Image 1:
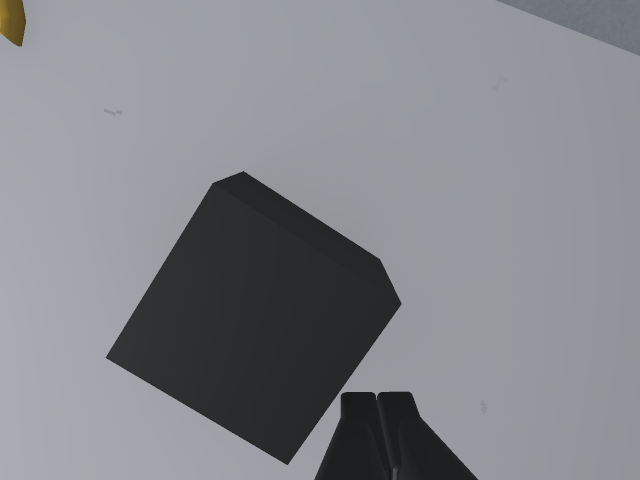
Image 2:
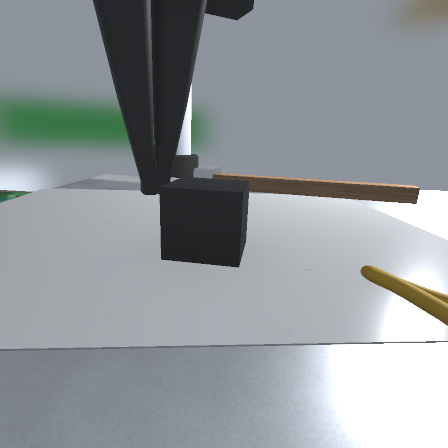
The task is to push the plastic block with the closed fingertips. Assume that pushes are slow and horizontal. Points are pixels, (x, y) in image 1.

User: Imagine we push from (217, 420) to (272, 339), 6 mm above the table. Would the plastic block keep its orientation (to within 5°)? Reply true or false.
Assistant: false
